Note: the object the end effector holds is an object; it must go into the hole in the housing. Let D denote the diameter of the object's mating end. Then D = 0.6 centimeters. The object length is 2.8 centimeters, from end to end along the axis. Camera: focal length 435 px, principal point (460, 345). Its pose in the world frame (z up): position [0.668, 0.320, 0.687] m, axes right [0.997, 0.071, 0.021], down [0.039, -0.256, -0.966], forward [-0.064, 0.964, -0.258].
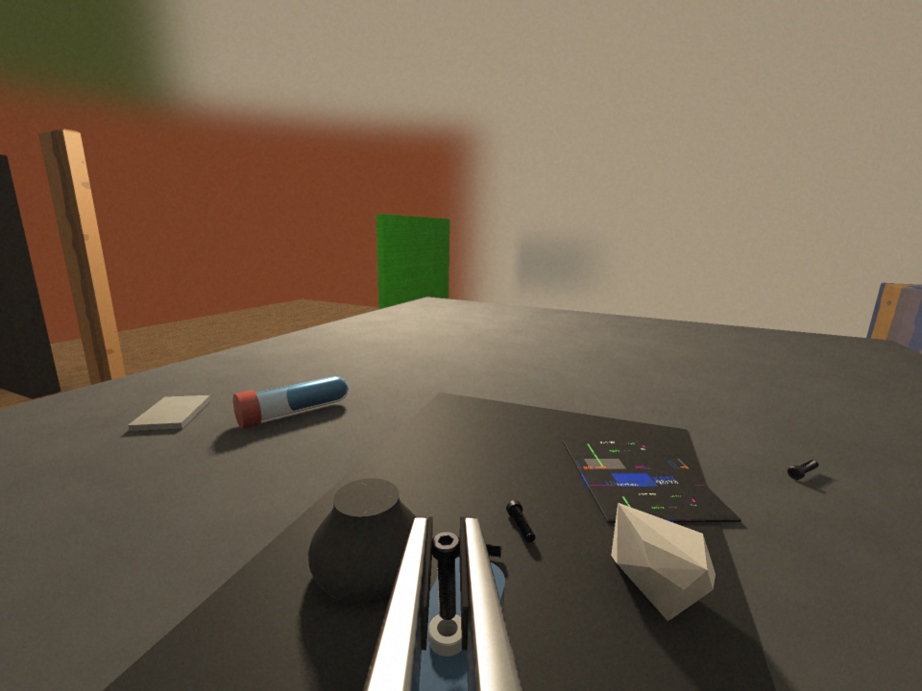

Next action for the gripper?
It's lined up and straight, so guide it straight in.
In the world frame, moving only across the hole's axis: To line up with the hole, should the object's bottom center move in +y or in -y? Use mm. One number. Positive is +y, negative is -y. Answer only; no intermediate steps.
-0.2
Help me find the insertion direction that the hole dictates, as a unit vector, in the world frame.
[0.00, 0.00, -1.00]
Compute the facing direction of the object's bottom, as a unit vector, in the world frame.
[0.04, -0.01, -1.00]
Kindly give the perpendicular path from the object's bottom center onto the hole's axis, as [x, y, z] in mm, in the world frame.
[0.0, -0.2, 0.0]
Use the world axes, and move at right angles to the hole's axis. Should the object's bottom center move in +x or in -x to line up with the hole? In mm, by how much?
0.0 mm
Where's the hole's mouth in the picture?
(447, 627)
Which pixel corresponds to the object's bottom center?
(447, 613)
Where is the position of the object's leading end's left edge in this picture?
(438, 613)
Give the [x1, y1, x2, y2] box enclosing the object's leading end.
[439, 606, 456, 620]
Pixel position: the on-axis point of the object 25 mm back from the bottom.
(446, 549)
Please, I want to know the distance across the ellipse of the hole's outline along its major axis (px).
21 px
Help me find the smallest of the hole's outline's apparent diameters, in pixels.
18 px
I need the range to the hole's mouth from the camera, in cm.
17.5 cm
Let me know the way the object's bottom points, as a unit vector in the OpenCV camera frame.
[0.01, 0.97, 0.24]
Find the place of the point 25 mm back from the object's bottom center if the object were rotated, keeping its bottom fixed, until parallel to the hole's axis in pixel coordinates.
(448, 550)
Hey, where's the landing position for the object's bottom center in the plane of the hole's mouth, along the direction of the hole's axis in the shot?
(447, 626)
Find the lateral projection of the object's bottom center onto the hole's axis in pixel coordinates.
(447, 613)
